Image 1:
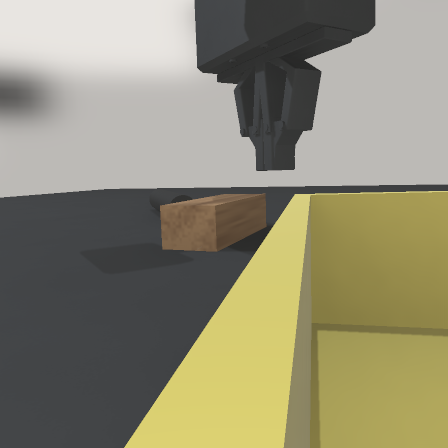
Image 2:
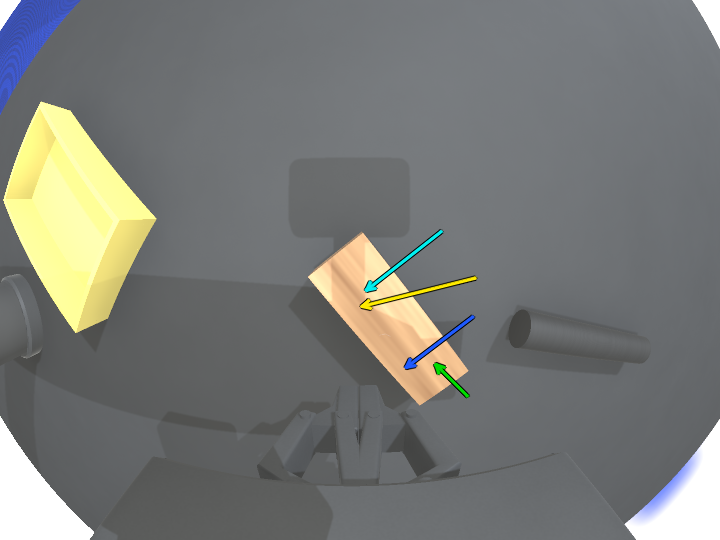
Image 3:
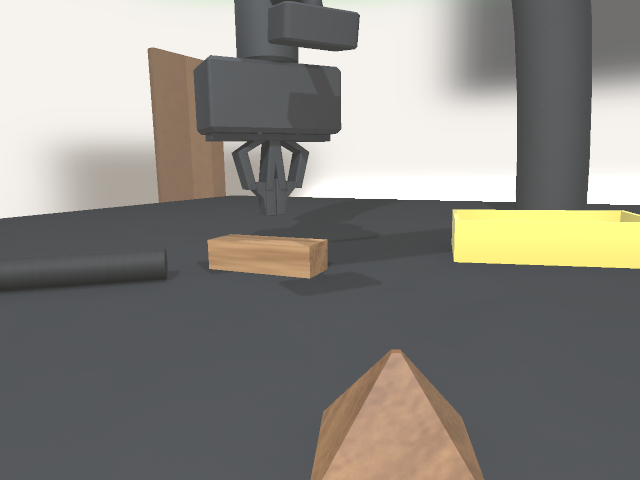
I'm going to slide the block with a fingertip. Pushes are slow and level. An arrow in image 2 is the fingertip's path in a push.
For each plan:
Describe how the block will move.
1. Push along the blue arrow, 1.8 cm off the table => It slides, and turns clockwise by about 40° (seen from above).
